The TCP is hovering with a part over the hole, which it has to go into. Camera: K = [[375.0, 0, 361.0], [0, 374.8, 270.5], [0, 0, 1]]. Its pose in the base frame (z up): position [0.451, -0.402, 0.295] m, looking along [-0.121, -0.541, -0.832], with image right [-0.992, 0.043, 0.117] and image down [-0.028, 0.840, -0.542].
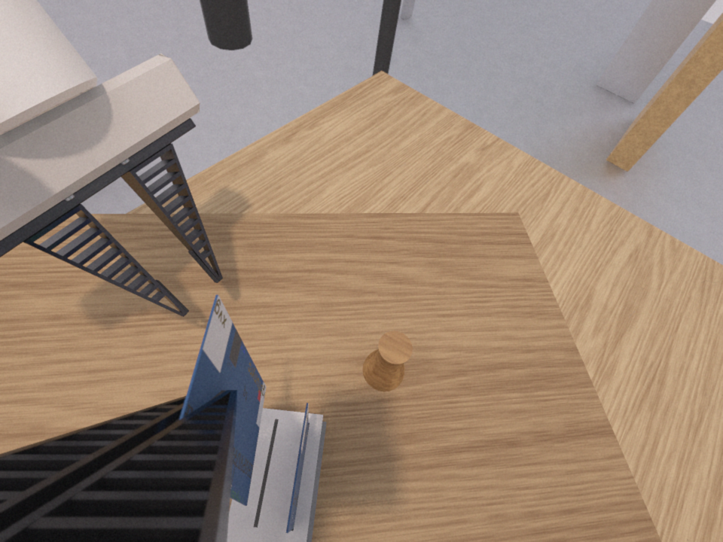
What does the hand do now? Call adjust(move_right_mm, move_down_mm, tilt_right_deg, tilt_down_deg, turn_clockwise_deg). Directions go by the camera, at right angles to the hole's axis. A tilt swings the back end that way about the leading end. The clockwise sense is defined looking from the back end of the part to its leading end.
adjust(1.8, 8.2, 7, 5, 4)
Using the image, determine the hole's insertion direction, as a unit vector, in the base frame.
[0.00, 0.00, -1.00]
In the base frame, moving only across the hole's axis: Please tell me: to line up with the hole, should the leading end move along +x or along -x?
-x
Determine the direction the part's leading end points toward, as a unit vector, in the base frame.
[-0.11, 0.10, -0.99]
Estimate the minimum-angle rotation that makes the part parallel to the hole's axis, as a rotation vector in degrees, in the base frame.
[-6, -6, 0]
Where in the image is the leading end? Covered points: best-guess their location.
(256, 440)
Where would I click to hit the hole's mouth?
(266, 469)
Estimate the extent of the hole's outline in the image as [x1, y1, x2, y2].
[253, 419, 278, 527]
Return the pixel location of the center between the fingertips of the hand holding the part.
(220, 395)
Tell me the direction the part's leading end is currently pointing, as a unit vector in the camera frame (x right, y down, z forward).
[0.00, 0.62, 0.78]
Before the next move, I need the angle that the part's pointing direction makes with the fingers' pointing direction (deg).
38.4°
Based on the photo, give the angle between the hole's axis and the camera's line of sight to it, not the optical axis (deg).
7.8°
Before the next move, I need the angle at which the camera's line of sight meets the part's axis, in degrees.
19.8°
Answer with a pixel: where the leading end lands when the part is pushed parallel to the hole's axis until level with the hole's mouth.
(265, 453)
